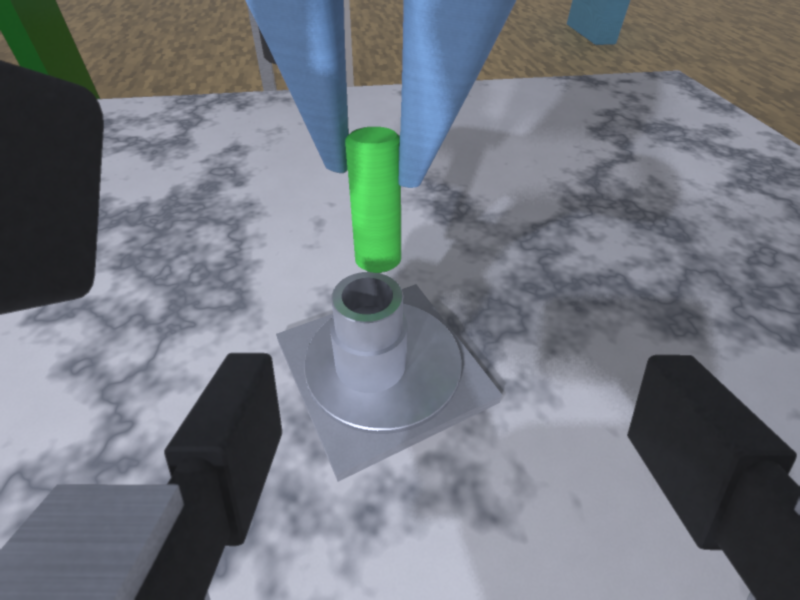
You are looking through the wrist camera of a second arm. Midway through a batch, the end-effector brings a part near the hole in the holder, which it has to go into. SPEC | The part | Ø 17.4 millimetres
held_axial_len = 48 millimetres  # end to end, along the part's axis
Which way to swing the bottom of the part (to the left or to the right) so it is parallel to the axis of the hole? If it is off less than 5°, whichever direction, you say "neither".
neither

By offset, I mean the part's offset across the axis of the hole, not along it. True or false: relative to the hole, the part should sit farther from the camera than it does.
False

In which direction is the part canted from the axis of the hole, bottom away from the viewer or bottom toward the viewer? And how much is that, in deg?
Toward, 6°

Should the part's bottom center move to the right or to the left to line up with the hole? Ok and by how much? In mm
Left, 4.5 mm

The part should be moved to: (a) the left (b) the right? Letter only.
a
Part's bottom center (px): [378, 261]
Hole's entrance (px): [367, 295]
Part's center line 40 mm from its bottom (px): [374, 158]
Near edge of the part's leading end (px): [378, 273]
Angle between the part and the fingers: 12°
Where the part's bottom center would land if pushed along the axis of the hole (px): [378, 275]
